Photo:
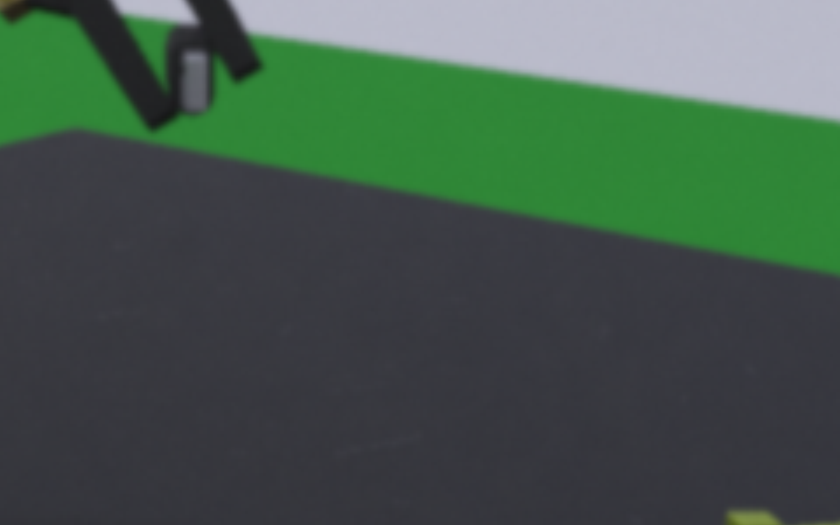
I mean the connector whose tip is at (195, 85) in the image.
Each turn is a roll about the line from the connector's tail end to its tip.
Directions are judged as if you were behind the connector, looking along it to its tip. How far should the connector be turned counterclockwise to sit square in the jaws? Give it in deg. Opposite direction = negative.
-31
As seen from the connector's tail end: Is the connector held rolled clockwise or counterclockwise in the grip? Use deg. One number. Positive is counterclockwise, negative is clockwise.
+31
